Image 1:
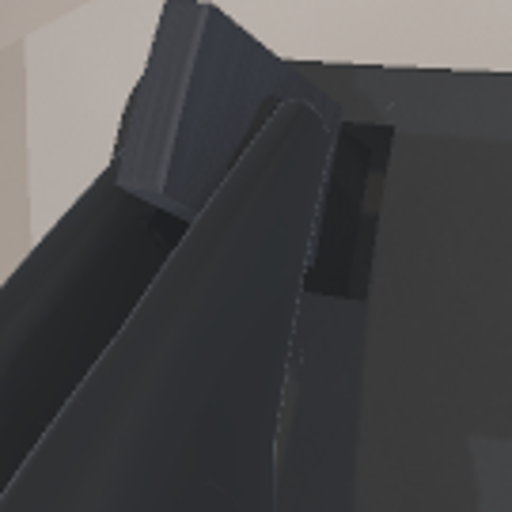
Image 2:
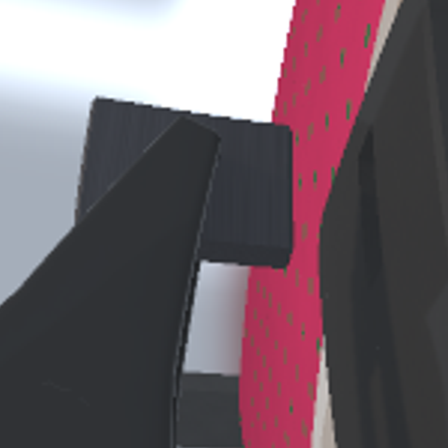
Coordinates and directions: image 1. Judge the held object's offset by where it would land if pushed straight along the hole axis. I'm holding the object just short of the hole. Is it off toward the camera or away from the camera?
It's off toward the camera.

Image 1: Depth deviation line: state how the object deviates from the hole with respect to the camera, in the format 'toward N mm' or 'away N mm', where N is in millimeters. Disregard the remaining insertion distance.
toward 1.3 mm

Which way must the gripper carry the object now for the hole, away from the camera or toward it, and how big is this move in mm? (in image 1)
Away from the camera, 1.3 mm.
